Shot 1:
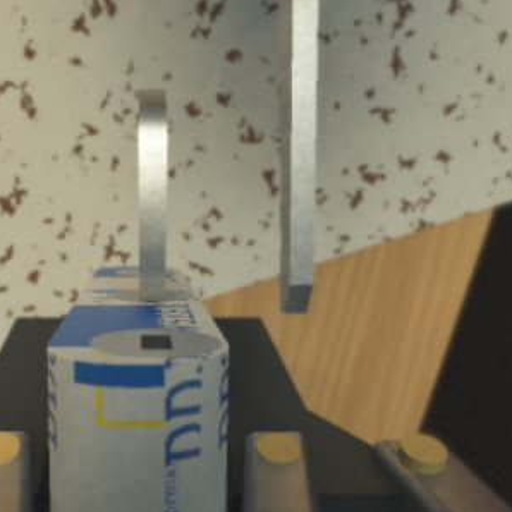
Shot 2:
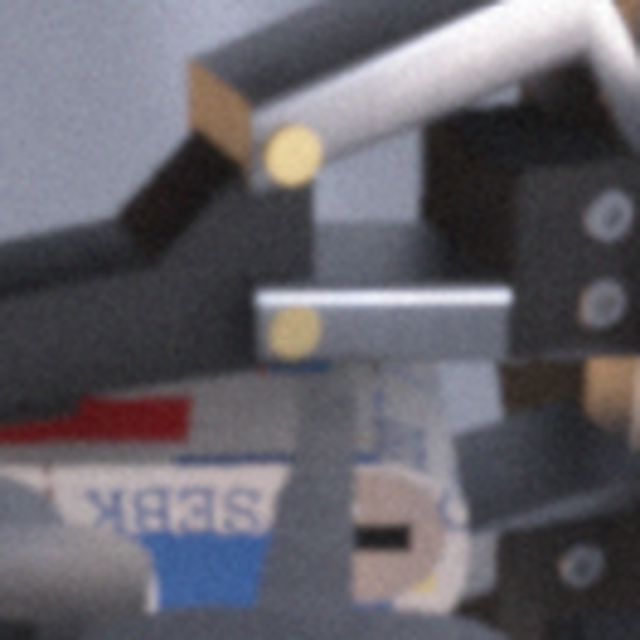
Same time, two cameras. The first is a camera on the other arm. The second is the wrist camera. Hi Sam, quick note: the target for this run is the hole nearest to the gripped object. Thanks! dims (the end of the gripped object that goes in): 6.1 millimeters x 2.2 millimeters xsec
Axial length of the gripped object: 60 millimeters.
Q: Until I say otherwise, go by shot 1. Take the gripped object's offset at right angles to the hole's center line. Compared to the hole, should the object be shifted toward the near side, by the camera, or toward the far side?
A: Toward the near side, 6.2 mm.

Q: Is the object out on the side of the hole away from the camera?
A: Yes

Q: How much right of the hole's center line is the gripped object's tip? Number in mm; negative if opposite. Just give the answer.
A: 12.9

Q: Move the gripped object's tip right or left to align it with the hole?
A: left
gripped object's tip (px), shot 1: [293, 312]
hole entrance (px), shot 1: [156, 342]
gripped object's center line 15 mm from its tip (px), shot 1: [295, 158]
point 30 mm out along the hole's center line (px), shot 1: [157, 0]
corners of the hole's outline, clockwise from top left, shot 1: [140, 334], [169, 334], [173, 350], [140, 350]
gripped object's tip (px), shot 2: [317, 394]
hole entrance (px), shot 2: [370, 537]
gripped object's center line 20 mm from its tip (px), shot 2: [308, 520]
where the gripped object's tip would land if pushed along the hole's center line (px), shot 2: [316, 383]
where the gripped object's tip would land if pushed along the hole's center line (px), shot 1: [292, 332]
